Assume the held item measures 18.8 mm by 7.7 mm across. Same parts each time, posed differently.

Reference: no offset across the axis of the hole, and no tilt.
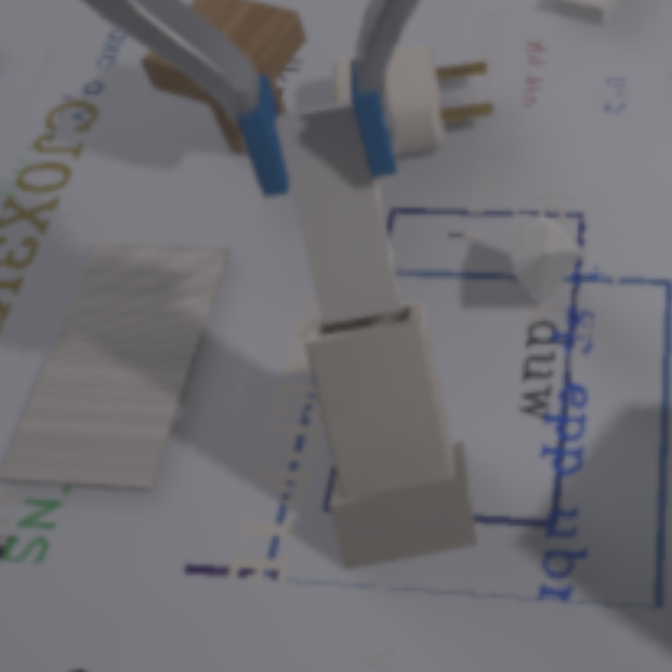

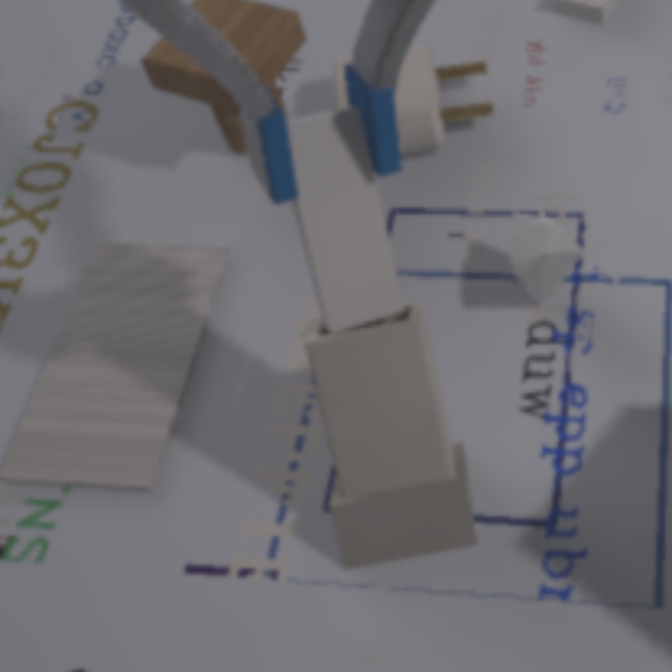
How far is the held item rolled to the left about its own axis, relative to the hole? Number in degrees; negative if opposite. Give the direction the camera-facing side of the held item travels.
-21
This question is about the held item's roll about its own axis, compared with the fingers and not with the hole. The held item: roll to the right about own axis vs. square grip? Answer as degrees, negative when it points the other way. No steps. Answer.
0
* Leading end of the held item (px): (364, 319)
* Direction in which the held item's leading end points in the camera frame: [0.19, 0.95, 0.25]

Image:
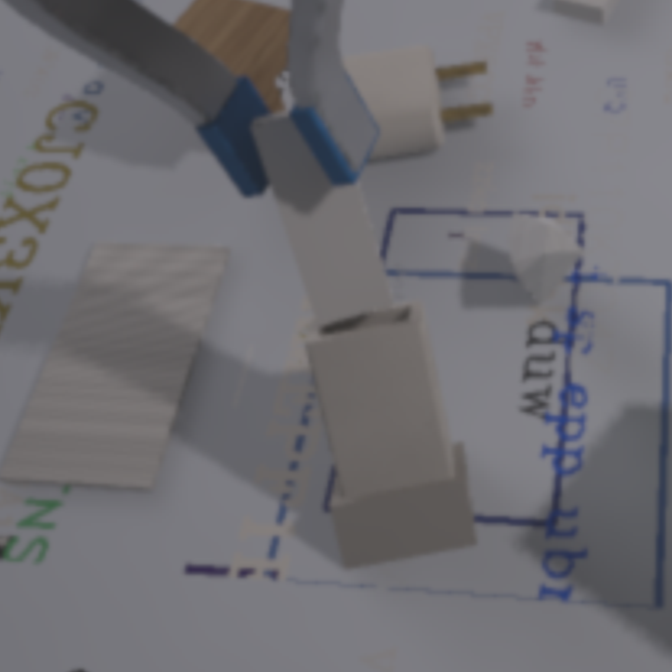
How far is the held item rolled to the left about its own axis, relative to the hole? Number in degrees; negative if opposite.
-5
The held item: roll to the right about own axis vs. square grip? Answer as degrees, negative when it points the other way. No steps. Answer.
31
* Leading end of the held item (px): (355, 310)
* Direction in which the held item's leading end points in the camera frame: [0.23, 0.91, 0.35]

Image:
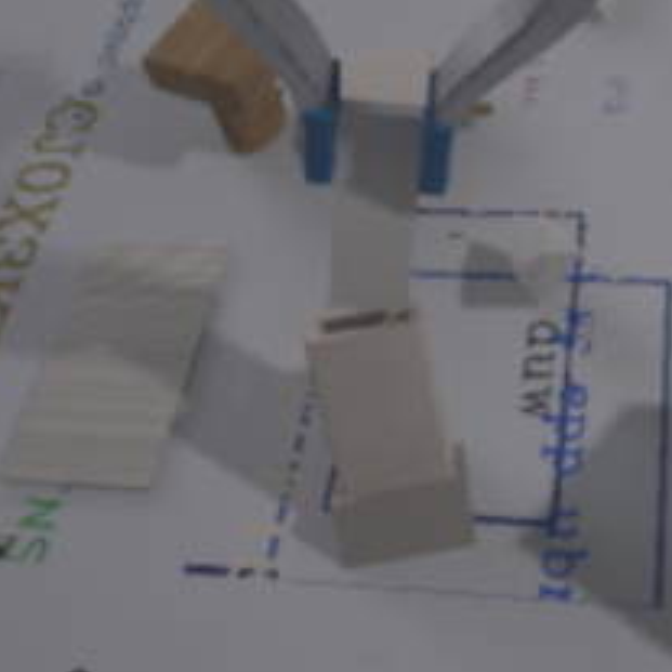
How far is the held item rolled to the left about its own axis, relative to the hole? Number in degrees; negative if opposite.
1
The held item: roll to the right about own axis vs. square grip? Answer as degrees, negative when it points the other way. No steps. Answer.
2
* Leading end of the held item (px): (368, 301)
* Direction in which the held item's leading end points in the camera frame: [-0.13, 0.87, 0.48]

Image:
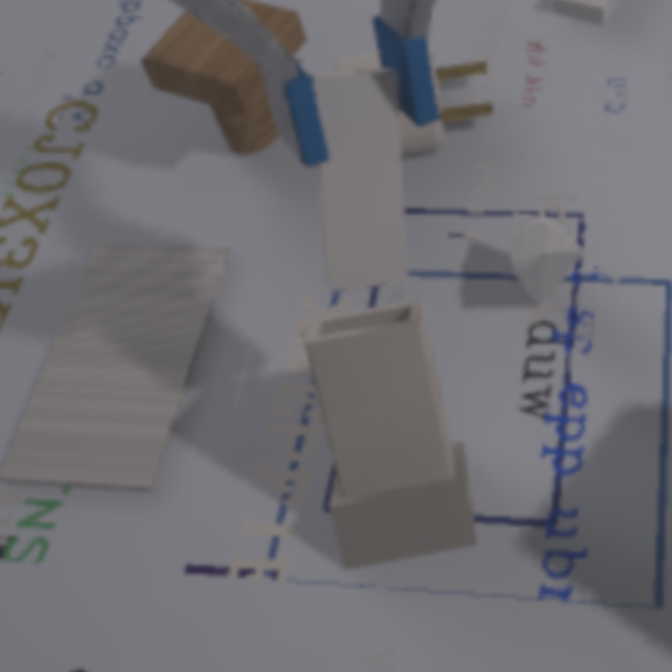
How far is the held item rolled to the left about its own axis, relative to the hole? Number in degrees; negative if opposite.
-16
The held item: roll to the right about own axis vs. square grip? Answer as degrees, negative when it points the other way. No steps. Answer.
-5
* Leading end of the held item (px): (366, 282)
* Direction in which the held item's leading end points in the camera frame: [0.02, 0.96, 0.27]

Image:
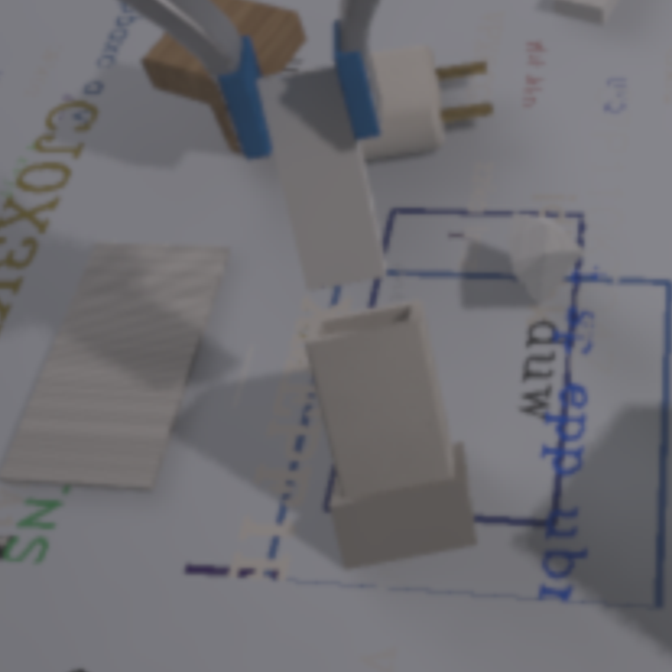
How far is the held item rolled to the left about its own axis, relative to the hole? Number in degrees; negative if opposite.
0
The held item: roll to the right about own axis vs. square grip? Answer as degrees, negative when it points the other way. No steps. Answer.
0
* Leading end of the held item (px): (347, 279)
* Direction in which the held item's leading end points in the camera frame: [0.17, 0.94, 0.29]

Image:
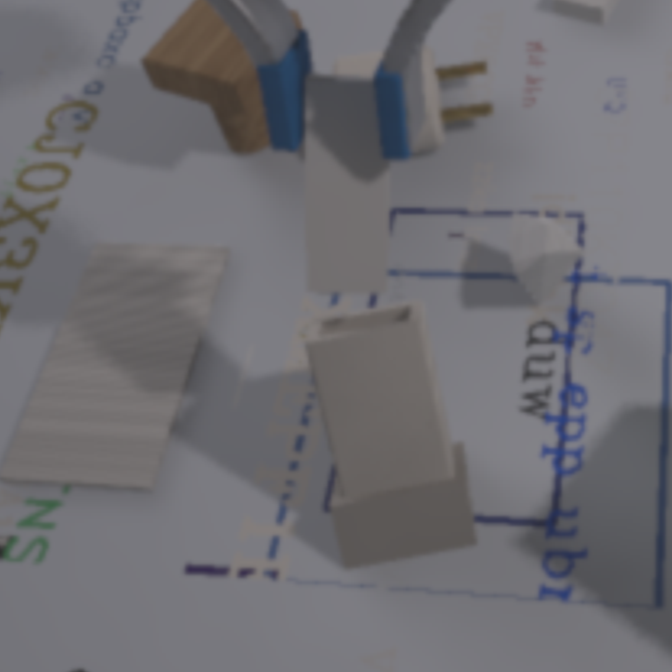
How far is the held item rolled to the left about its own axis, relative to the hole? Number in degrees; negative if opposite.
0
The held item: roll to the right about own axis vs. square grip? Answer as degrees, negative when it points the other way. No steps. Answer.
13
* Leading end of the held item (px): (347, 288)
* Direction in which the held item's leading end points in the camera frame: [-0.05, 0.96, 0.29]

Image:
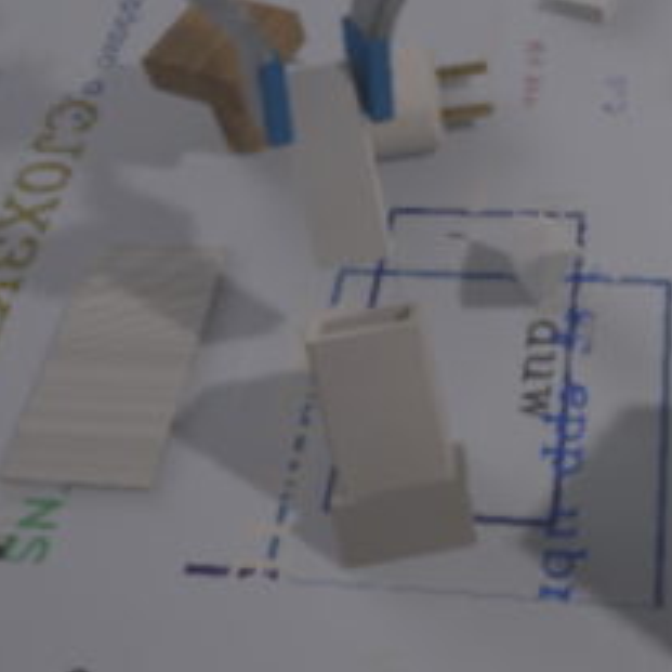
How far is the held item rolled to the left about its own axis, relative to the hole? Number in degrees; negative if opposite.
2
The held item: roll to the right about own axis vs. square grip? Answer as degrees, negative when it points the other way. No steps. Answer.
-23
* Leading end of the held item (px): (355, 259)
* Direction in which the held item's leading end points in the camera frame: [0.17, 0.94, 0.29]
